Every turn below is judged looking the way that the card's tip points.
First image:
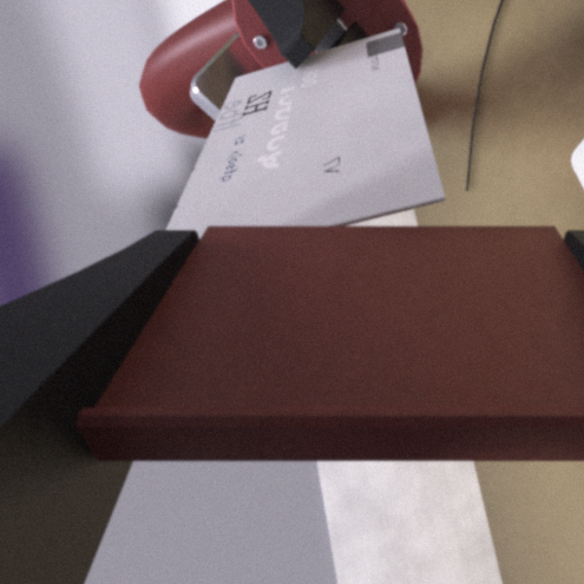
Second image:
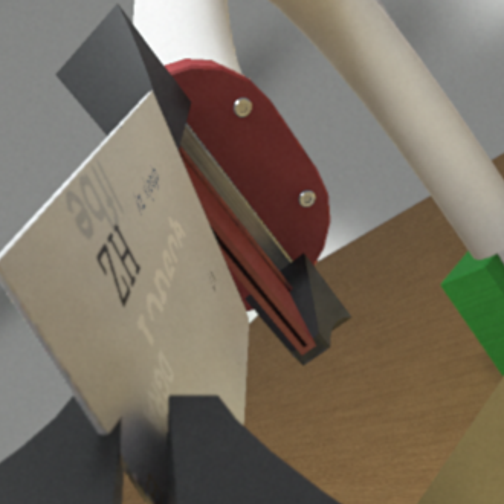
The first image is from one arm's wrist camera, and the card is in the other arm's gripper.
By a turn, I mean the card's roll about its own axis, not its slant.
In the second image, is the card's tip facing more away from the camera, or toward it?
Away

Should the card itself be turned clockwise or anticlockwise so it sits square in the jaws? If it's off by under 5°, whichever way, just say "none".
Clockwise

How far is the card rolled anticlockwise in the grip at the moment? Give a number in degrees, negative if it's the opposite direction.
28

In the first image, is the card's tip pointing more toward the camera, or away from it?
Toward
